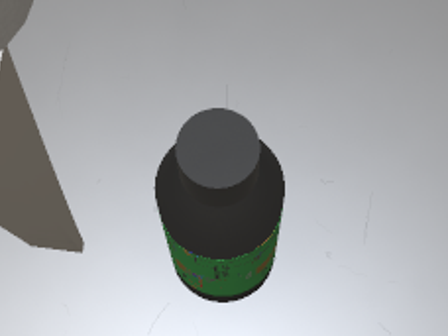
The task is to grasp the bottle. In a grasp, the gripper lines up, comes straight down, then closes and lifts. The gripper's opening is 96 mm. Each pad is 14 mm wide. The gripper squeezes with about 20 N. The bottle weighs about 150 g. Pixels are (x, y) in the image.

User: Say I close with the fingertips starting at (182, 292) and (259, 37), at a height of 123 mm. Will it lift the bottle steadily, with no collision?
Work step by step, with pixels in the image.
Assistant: Way in: clear.
The fingers overlap it by 14 mm from their tips.
Width at the pads: 27 mm
Once gripped, the pads press on it head-on.
Weight: about 150 g
Center of mass: (221, 216), 1 mm horizontally from the middle of where it's gripped
The pads can hold that.
Answer: Yes.
